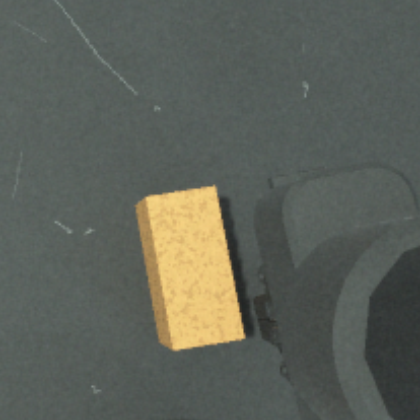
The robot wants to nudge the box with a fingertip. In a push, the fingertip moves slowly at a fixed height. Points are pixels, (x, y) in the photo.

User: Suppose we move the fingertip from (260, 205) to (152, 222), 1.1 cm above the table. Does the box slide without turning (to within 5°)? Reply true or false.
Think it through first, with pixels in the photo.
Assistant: In the photo, it goes mostly left.
The center of mass is at (186, 267).
The push's line passes above the center of mass.
Pushing left, above the center of mass, turns it counterclockwise.
Answer: false
